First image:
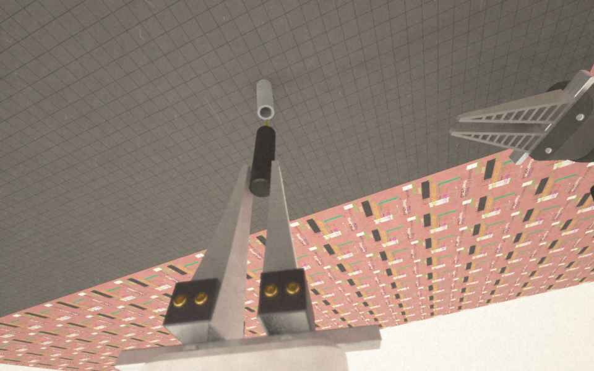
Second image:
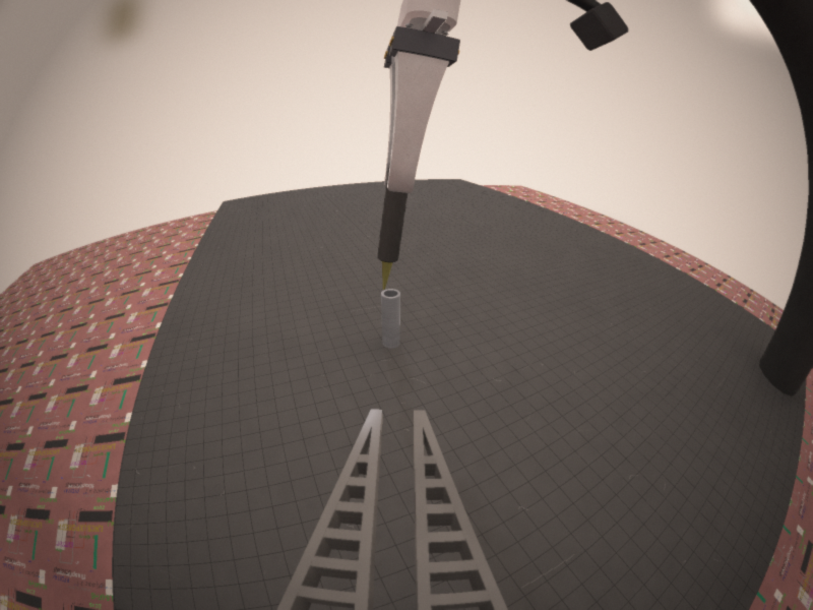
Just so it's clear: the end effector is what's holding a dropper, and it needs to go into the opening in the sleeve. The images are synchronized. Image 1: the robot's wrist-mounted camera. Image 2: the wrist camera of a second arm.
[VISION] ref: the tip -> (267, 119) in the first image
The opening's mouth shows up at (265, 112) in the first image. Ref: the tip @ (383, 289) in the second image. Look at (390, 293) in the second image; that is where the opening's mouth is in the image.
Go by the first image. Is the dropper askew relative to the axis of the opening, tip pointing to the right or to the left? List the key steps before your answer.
Tip at (267, 119)
50 mm back along its center line: (264, 149)
If it were straight, that would be at (270, 155)
The difference has a component of 4.6 px to the left
At about 1.28 px/mm, that's 4.6 / 1.28 = 3.6 mm
Its back end leans asin(3.6 / 50) = 4° that way, so its tip points to the right
So: Right
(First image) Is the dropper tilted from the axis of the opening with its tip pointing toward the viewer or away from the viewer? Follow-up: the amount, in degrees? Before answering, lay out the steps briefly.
If it were straight, the dropper would be seen about 33° from end-on
It's seen about 27° from end-on
Its back end leans 33 - 27 = 6° toward the viewer, so its tip points away from the viewer
So: Away, 6°
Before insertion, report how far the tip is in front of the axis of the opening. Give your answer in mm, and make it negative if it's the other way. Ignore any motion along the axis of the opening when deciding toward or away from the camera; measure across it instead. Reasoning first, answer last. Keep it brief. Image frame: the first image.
The first image: tip at (267, 119), opening at (265, 112)
The second image: tip at (383, 289), opening at (390, 293)
Let g be the gap along the axis, d the offset away from the first image's camera, and s the offset to the right in the first image
s ≈ 0.8 mm
In the first image it looks 6.6 mm out along the axis: 0.53 g + 0.85 d = 6.6
In the second image it looks 3.1 mm out along the axis: 0.87 g + 0.01 d - 0.49 s = 3.1
Solving: g = 4.0 mm, d = 5.3 mm
So: -5.3
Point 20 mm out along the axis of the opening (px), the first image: (266, 125)
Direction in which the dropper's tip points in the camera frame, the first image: [-0.04, -0.65, 0.76]
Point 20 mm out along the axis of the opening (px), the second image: (390, 270)
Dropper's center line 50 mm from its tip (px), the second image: (391, 227)
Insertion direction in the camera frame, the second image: [-0.03, 0.86, 0.51]
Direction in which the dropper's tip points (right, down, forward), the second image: [-0.15, 0.89, 0.43]
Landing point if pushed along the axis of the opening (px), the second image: (384, 293)
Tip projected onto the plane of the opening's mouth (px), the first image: (267, 117)
